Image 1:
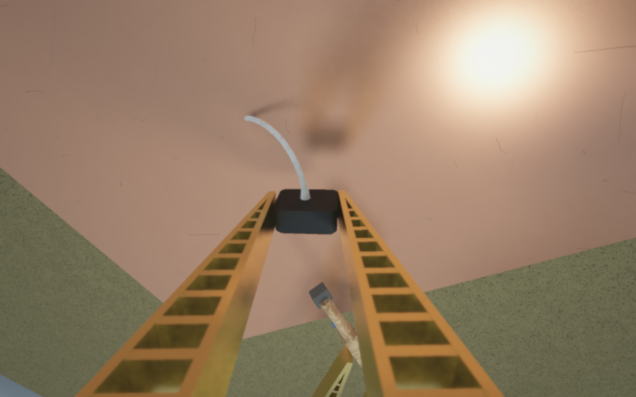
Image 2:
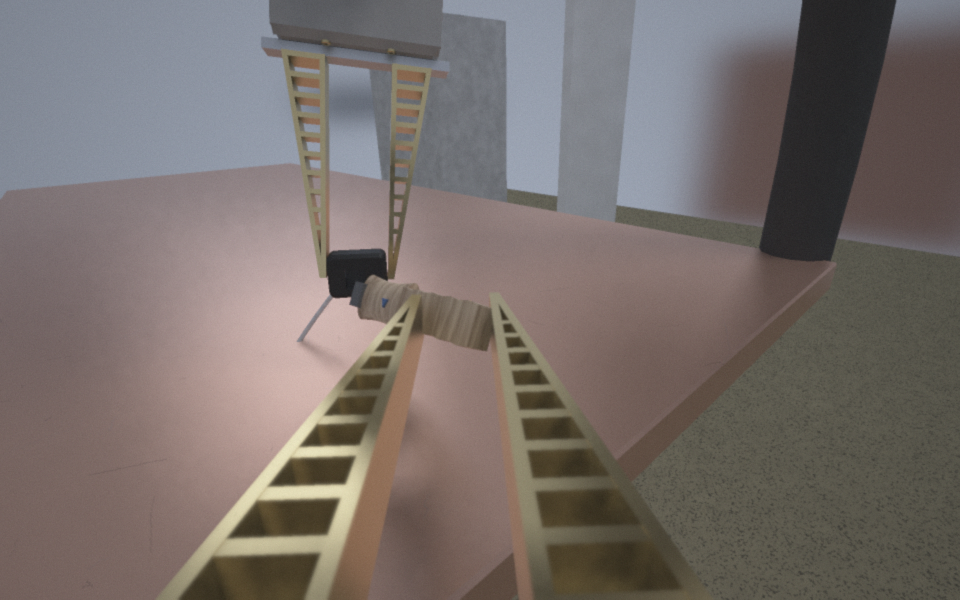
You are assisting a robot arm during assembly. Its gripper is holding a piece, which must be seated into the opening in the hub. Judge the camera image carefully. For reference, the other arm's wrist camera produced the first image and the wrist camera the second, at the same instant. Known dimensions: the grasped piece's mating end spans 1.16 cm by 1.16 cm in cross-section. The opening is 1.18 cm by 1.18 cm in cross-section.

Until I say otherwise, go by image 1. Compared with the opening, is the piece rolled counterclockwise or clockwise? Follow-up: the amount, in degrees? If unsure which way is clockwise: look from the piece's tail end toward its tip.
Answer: 24° clockwise
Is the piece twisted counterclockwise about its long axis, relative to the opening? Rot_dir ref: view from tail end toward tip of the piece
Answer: No
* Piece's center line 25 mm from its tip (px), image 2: (389, 303)
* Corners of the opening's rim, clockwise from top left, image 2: (344, 270), (365, 269), (367, 288), (346, 290)
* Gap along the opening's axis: 49.8 mm
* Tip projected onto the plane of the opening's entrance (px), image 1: (315, 226)
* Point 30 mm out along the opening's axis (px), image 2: (353, 294)
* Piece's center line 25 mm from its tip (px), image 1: (336, 317)
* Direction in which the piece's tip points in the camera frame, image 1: [-0.51, -0.81, -0.28]
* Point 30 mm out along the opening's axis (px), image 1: (308, 261)
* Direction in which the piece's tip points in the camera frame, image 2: [-0.67, -0.14, 0.73]
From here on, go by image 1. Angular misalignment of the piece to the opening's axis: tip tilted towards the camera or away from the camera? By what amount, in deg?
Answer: 10° away
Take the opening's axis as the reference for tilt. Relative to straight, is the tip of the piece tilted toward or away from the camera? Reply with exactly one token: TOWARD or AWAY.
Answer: AWAY
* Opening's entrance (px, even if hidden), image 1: (306, 221)
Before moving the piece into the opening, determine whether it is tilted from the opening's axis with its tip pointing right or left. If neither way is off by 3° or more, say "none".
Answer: Left
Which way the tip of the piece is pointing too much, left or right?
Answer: It points too much to the left.
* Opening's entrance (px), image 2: (355, 279)
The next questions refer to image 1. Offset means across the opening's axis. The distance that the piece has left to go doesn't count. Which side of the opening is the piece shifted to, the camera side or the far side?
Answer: The camera side, 5.6 mm.
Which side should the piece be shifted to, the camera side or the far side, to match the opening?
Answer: The far side, 5.6 mm.
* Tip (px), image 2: (362, 295)
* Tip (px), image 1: (317, 290)
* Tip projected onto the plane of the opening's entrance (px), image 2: (365, 271)
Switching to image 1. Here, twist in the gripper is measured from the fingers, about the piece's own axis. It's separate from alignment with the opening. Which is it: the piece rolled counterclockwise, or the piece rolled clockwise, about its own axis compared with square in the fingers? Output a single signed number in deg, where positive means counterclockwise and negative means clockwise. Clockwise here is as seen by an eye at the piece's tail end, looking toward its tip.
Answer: -22
